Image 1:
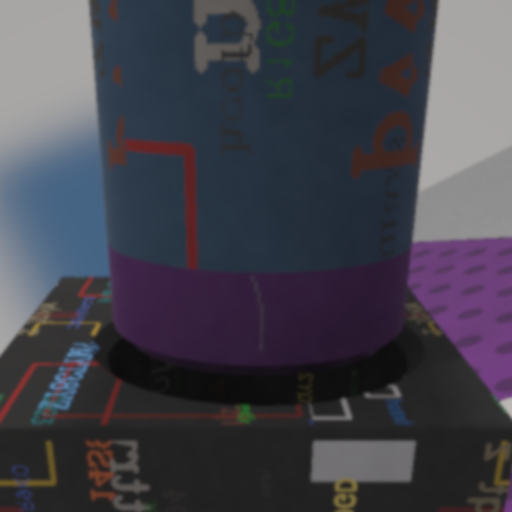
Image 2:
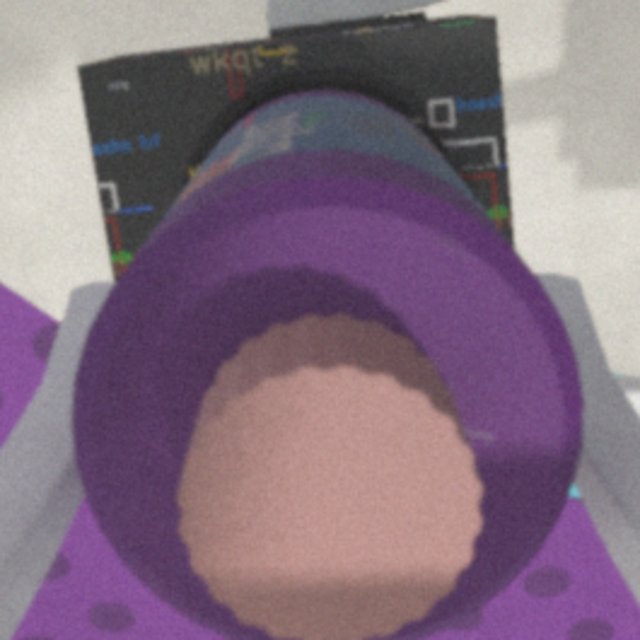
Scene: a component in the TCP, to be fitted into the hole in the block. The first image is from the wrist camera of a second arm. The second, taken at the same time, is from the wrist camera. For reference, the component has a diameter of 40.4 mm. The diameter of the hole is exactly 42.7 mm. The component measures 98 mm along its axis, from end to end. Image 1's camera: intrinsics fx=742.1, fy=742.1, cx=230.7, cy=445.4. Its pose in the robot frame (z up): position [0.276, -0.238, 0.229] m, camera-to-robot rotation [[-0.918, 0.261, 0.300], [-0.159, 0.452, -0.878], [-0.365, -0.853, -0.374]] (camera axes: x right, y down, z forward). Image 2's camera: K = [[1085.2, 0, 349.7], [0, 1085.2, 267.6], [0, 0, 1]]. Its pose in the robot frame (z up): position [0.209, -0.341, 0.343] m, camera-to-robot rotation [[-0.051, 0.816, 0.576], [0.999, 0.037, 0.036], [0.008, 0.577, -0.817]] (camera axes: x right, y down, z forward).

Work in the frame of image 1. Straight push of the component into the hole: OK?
Yes. It's lined up and straight, so guide it straight in.
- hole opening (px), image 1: (257, 339)
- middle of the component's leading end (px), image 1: (257, 327)
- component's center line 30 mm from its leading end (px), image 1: (261, 95)
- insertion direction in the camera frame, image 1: [0.00, 0.89, 0.46]
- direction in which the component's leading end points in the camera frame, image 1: [0.00, 0.89, 0.46]
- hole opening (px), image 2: (329, 219)
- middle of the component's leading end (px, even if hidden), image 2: (325, 221)
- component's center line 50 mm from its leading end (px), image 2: (327, 310)
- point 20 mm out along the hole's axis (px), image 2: (330, 247)
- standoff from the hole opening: 1.5 mm
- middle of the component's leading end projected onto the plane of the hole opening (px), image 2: (325, 219)
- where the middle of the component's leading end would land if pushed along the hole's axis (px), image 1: (257, 337)
